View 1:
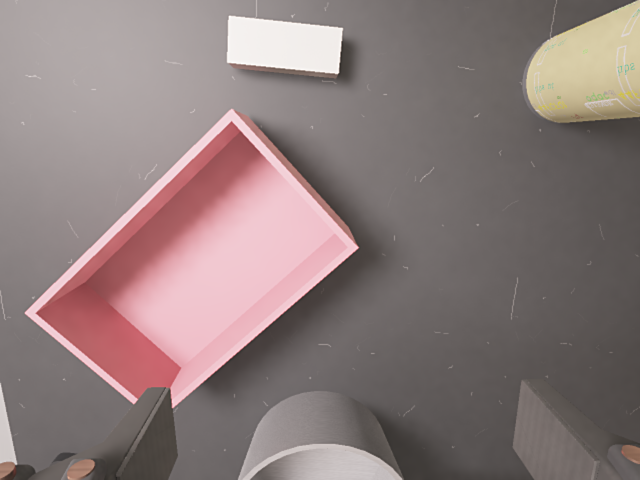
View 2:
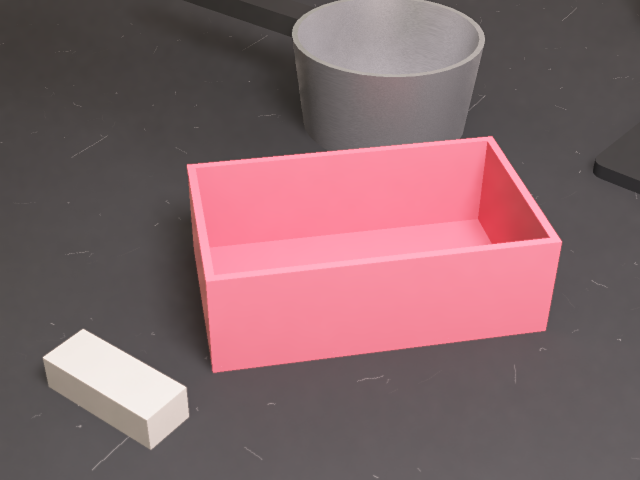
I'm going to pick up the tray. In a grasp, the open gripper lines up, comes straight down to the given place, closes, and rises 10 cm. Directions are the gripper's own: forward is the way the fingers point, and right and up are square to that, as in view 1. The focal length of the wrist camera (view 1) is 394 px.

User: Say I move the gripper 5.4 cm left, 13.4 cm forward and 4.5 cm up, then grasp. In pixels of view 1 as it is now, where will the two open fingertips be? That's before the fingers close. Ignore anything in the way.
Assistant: [148, 196] and [314, 195]

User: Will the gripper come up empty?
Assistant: Yes

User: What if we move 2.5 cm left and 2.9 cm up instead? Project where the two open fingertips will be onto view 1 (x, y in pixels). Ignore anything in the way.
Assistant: [66, 325] and [436, 318]
